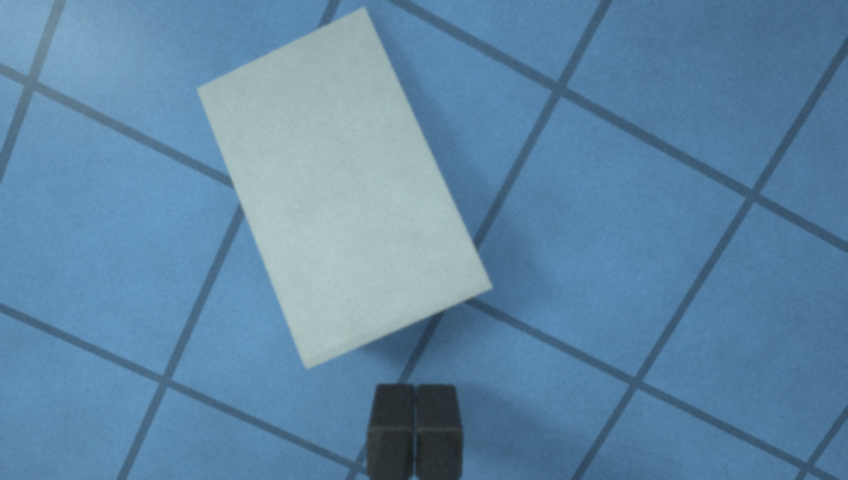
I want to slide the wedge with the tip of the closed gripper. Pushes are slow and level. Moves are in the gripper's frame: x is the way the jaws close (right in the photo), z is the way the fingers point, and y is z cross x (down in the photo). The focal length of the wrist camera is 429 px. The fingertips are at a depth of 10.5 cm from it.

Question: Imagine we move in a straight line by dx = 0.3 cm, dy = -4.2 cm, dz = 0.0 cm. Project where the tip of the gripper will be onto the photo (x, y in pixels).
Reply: [430, 238]

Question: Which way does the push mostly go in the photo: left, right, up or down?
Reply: up

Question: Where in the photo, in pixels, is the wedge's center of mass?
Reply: [356, 215]

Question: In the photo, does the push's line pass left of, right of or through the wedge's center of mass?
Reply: Right of it

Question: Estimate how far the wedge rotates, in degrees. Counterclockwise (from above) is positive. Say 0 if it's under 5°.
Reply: 15

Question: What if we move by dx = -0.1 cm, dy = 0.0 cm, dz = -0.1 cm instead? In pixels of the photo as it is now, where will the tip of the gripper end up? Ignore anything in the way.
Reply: [411, 408]
